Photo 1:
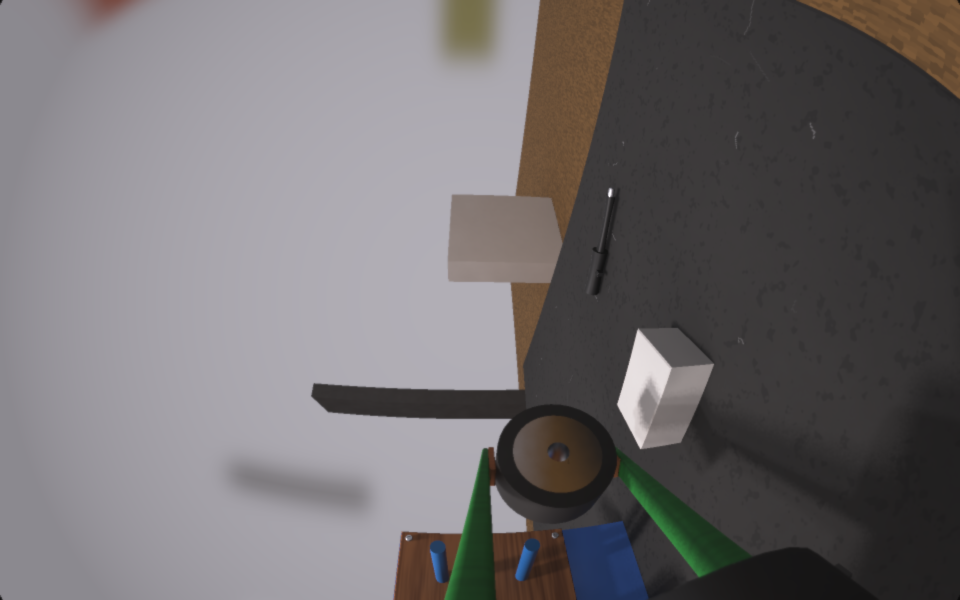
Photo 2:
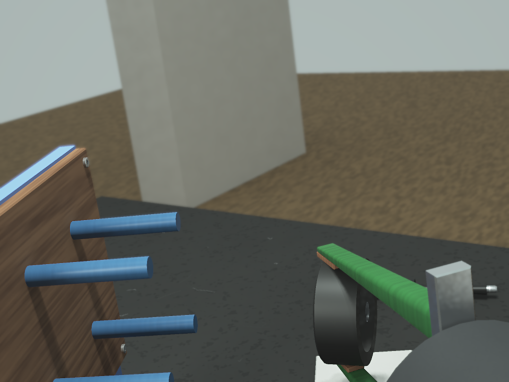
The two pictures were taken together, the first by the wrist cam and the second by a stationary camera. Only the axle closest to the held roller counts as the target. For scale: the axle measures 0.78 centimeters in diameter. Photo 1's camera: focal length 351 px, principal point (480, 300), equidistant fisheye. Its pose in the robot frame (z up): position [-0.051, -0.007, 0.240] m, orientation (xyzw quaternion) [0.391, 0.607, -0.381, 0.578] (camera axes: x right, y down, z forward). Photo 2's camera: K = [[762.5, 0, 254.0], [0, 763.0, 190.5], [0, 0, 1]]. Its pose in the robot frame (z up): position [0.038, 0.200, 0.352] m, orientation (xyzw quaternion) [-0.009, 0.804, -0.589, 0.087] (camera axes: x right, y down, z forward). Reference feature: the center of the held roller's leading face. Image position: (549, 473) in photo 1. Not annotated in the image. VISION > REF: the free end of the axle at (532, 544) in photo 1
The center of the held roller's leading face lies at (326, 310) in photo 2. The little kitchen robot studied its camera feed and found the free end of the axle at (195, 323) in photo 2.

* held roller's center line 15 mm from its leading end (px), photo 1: (557, 455)
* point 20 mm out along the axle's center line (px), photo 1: (538, 526)
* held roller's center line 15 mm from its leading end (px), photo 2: (361, 311)
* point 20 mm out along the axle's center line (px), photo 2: (241, 320)
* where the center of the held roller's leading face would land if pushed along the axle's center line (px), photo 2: (197, 319)
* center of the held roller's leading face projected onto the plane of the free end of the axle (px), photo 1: (531, 537)
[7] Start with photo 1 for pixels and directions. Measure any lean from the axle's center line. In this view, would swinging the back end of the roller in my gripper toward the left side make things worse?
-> No
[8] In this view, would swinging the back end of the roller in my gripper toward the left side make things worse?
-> No
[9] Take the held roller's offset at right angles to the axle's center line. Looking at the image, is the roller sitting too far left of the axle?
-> Yes
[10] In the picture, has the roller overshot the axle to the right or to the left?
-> It has overshot to the left.
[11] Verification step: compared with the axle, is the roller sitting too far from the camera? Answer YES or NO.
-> YES
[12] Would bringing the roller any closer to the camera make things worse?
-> No
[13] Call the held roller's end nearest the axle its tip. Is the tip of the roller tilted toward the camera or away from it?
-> away
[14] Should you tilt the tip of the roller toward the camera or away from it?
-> toward
